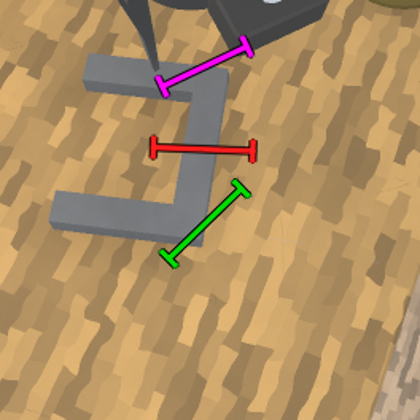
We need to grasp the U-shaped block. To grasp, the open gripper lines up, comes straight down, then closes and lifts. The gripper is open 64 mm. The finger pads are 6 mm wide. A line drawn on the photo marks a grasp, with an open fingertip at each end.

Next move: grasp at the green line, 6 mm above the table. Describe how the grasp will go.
It slips out as the fingers close.
